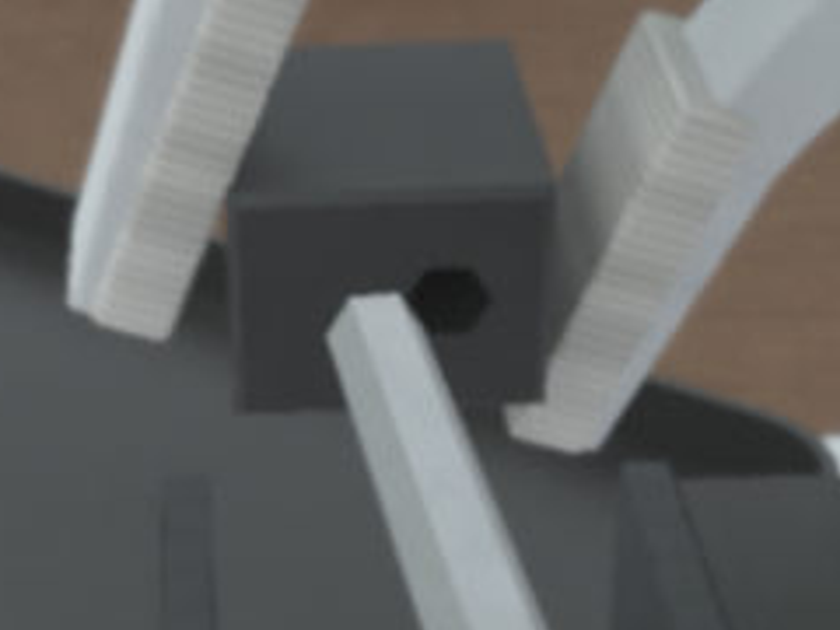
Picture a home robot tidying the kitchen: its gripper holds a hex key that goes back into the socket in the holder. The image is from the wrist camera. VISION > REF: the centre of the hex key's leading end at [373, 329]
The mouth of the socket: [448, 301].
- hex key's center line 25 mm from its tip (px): [458, 559]
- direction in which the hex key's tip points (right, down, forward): [-0.09, -0.40, 0.91]
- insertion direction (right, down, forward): [0.02, -0.46, 0.89]
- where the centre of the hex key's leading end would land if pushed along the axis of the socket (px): [353, 199]
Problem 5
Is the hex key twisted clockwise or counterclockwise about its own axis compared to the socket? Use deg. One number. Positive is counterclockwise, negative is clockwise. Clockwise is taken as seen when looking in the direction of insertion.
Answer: 0
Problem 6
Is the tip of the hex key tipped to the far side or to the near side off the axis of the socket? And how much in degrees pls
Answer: far side, 2°
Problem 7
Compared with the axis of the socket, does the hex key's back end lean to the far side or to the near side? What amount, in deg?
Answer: near side, 2°
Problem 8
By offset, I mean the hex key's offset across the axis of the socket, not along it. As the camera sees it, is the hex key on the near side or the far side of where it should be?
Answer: the near side
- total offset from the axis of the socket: 12 mm
